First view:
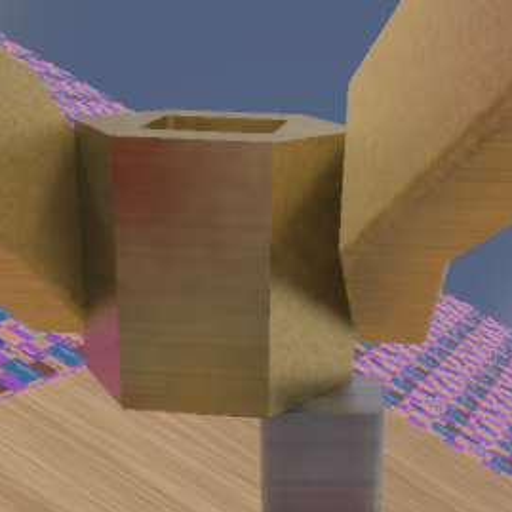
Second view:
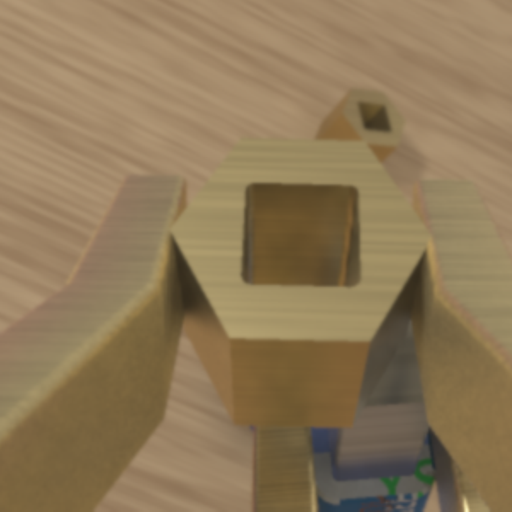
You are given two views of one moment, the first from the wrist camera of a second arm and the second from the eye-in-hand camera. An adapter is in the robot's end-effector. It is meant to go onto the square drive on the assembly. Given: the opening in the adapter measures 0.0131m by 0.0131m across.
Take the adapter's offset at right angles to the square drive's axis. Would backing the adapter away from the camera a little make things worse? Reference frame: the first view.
Yes
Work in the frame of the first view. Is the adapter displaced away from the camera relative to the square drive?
Yes
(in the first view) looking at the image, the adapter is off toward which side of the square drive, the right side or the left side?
the left side
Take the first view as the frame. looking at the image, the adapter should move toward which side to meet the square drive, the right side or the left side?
the right side
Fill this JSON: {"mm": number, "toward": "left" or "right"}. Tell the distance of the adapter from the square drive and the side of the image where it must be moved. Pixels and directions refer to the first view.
{"mm": 11, "toward": "right"}
